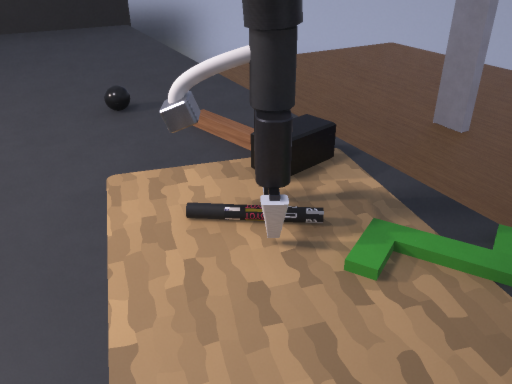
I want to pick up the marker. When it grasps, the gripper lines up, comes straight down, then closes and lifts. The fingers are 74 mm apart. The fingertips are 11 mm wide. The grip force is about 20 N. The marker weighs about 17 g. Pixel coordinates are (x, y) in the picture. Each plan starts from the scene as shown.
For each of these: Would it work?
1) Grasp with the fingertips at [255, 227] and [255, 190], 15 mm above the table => No
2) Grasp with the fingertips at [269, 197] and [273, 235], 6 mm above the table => Yes
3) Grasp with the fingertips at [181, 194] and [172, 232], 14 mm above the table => No
